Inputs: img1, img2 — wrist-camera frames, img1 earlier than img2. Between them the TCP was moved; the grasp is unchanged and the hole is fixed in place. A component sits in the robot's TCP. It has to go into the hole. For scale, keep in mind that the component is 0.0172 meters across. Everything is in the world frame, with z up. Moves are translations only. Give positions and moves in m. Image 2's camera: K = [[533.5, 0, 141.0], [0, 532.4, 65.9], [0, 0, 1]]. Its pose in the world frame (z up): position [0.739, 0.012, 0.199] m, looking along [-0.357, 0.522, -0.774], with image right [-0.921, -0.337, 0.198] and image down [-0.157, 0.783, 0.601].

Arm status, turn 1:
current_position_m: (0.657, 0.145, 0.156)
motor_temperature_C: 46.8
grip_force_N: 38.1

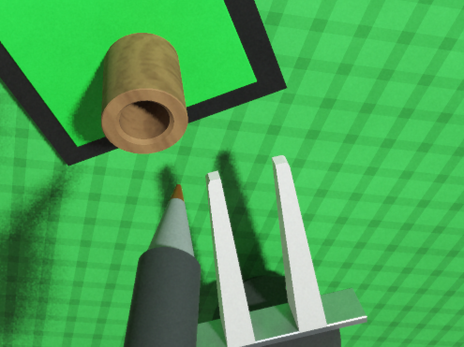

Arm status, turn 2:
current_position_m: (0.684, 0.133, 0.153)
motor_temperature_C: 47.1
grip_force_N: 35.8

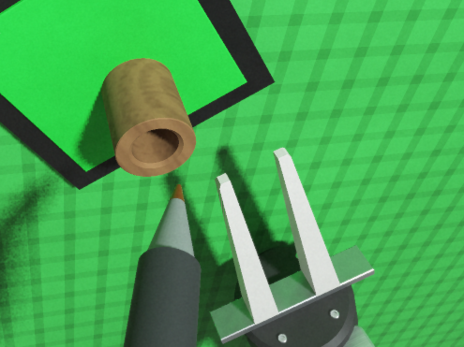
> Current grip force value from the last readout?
35.8 N
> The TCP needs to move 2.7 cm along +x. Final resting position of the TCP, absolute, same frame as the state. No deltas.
(0.711, 0.133, 0.153)
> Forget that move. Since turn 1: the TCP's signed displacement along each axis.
(0.027, -0.012, -0.003)
